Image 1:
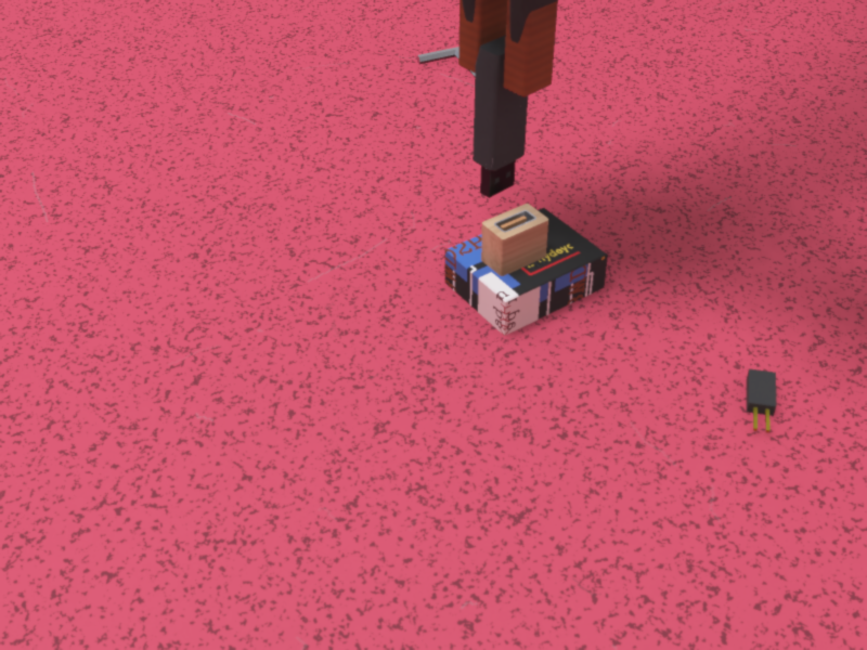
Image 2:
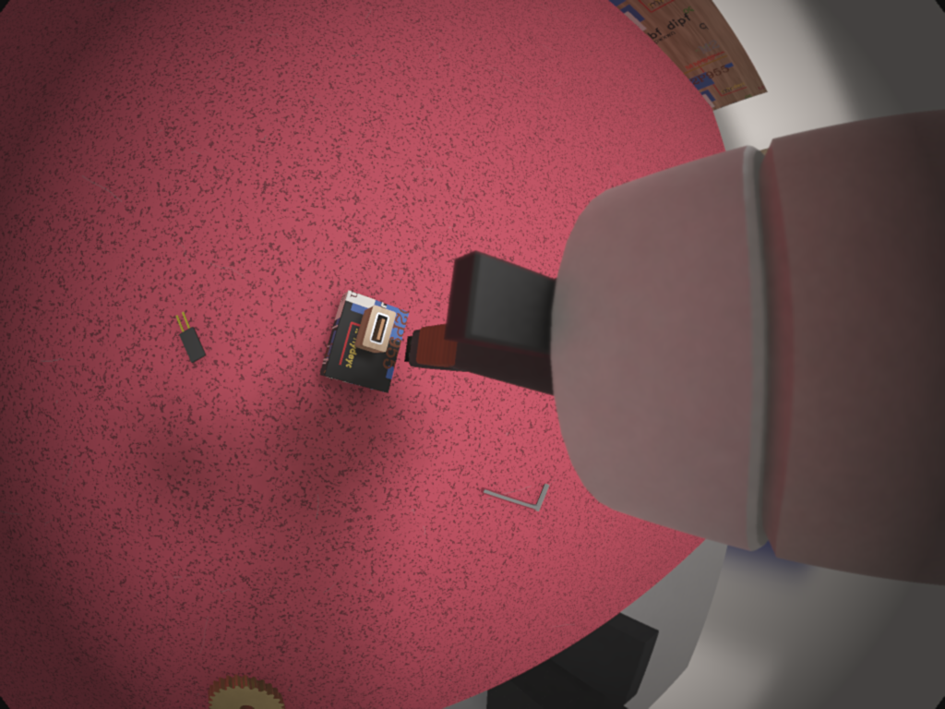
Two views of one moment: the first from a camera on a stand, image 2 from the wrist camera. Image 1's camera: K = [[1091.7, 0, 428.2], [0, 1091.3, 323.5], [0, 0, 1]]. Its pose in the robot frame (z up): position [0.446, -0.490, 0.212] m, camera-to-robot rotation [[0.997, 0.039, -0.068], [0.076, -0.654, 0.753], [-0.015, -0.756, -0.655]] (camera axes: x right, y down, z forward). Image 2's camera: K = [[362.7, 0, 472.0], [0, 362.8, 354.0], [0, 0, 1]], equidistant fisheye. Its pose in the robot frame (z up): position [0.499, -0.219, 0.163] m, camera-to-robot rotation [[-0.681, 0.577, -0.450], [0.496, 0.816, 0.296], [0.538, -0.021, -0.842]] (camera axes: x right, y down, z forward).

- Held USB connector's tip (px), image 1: (497, 189)
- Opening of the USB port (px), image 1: (515, 221)
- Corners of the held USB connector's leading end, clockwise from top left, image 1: (479, 193), (505, 180), (514, 185), (489, 198)
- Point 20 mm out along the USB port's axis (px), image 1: (517, 168)
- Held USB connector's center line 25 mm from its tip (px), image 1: (500, 122)
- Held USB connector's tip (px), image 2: (410, 349)
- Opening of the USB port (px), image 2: (379, 328)
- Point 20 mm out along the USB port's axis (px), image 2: (394, 324)
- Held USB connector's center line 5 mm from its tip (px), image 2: (414, 349)
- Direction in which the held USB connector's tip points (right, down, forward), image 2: [-0.54, 0.00, 0.84]
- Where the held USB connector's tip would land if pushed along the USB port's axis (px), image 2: (409, 349)
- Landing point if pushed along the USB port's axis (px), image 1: (497, 192)

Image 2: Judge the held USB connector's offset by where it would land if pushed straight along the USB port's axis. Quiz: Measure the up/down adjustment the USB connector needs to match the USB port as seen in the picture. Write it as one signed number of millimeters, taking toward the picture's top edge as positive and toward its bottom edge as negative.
+11.8 mm

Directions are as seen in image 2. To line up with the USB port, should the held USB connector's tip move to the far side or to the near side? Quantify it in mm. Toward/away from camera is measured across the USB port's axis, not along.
Near side, 12.5 mm

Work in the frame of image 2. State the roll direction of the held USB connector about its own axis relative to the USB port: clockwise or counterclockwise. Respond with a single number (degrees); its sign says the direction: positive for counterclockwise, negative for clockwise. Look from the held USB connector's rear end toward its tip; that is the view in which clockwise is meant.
8

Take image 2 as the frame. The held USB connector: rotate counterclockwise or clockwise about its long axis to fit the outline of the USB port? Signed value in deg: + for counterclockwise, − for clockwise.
-8

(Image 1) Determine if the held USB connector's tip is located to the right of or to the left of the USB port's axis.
Left
